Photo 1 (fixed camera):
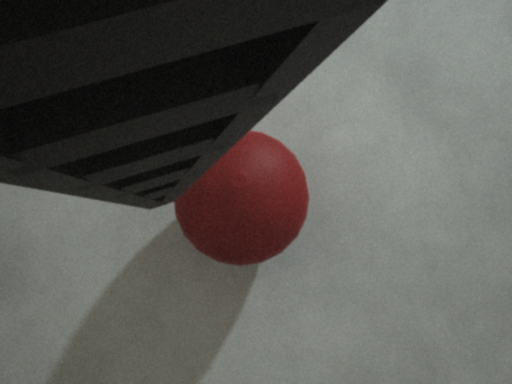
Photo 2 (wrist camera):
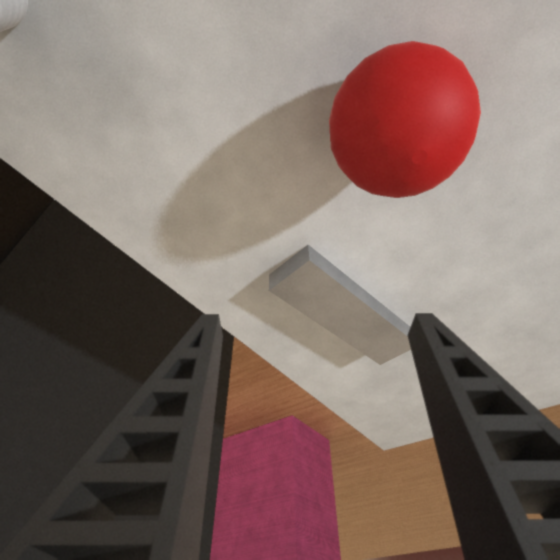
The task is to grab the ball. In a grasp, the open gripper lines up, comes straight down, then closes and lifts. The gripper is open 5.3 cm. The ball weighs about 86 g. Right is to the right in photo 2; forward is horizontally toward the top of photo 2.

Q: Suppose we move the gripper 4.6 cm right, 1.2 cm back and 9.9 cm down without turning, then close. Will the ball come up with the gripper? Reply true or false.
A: false
